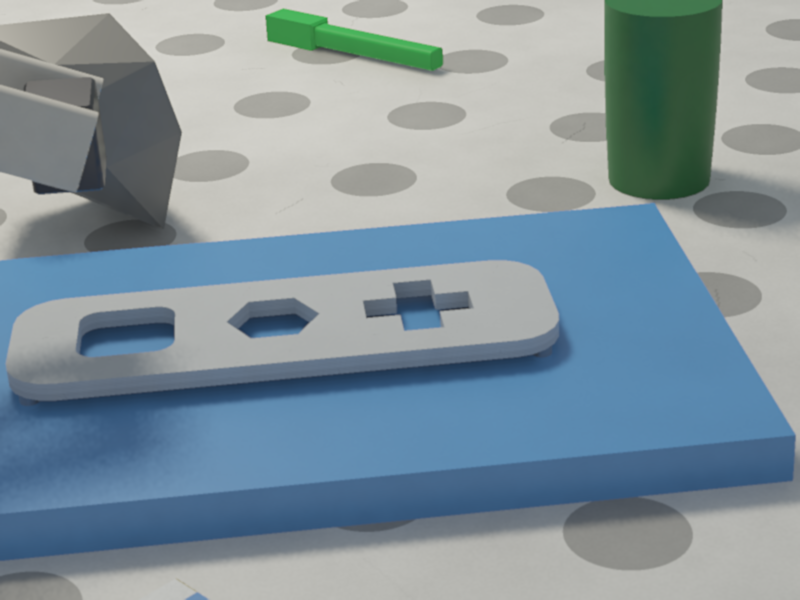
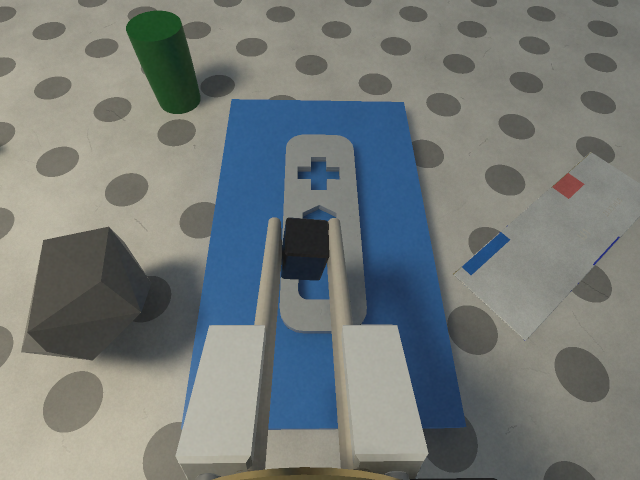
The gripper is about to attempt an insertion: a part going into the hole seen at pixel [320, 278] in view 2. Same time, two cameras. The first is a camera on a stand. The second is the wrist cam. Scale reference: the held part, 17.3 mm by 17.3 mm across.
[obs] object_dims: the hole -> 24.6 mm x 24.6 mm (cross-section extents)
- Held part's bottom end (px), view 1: (70, 177)
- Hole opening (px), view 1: (126, 331)
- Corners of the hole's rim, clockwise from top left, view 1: (80, 313), (175, 304), (174, 349), (74, 358)
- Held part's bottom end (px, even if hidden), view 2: (300, 262)
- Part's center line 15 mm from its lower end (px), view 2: (305, 246)
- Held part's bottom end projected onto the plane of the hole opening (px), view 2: (301, 294)
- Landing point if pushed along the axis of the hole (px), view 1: (90, 315)
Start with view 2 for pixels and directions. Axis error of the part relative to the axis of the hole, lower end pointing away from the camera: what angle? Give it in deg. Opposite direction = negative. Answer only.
-0.6
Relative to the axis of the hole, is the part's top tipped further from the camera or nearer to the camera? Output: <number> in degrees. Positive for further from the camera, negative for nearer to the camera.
0.6
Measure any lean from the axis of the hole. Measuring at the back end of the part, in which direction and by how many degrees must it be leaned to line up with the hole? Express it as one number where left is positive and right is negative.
+6.9°
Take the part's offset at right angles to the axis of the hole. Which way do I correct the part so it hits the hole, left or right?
right
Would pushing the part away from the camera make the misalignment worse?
No
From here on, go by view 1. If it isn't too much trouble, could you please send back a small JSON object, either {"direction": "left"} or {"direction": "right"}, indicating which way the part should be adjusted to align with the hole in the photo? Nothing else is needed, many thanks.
{"direction": "right"}
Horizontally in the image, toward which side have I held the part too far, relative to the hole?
The left.
